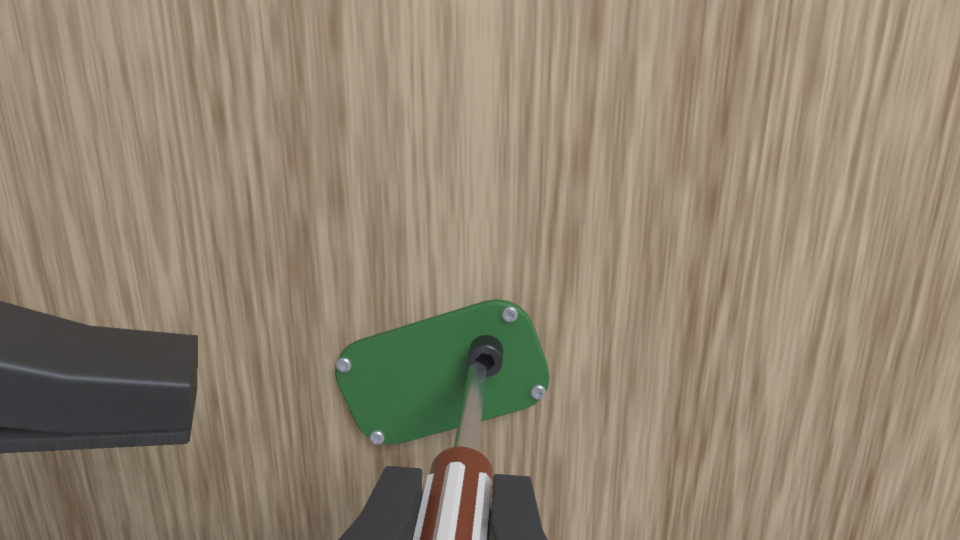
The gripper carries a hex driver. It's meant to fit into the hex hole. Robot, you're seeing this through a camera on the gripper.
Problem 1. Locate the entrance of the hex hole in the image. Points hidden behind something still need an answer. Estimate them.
(485, 361)
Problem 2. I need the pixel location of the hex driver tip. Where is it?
(477, 369)
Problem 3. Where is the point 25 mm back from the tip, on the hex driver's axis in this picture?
(470, 413)
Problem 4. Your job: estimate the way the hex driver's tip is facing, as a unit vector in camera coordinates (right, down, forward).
[0.07, -0.34, 0.94]
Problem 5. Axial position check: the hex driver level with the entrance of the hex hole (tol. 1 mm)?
Yes
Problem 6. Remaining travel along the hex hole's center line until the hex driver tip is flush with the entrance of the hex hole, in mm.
0.2 mm
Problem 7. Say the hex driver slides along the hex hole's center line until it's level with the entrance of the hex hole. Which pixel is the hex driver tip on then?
(477, 369)
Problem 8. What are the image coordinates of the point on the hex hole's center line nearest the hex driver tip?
(485, 362)
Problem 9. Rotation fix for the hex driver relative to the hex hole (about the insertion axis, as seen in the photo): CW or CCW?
CCW
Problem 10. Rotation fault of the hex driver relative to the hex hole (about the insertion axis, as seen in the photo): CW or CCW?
CW
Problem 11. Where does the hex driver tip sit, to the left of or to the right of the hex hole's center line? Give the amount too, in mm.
2.0 mm left
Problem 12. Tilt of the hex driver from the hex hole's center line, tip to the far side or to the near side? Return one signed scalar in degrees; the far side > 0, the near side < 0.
-1
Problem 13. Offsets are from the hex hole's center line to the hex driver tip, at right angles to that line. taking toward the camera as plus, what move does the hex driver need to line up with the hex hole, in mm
+2.9 mm
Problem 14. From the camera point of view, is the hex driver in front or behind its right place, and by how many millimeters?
Behind, 2.9 mm
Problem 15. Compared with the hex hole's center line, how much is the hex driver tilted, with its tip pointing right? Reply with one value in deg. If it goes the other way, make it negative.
0
